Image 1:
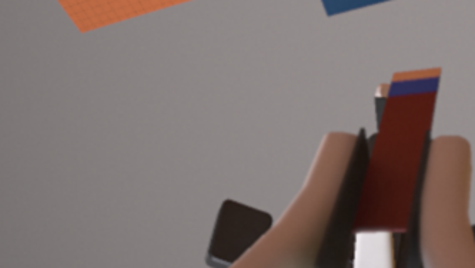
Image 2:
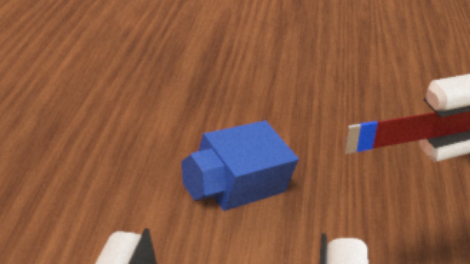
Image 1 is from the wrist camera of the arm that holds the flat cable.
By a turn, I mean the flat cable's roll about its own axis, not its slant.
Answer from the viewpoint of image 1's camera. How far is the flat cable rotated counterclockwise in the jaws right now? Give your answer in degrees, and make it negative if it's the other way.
+8
